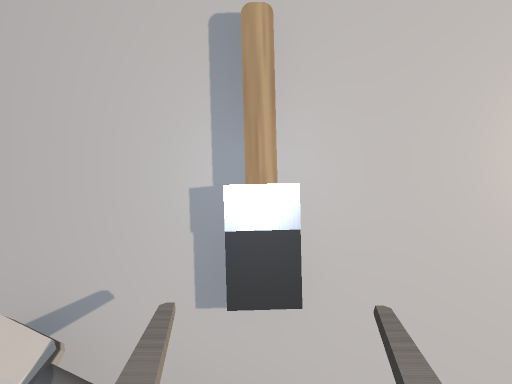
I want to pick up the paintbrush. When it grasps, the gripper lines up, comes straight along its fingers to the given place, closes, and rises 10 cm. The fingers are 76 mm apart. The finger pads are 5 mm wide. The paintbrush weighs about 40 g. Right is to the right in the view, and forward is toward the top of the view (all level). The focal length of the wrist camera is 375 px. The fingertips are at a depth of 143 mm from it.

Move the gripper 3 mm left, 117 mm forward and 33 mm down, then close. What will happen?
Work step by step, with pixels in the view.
Open fingertips: (181, 30) and (345, 34)
Their height above the table: 46 mm
Way in: clear.
Between the pads: nothing. They close 38 mm short of it.
Answer: The fingers miss it, and close on air.
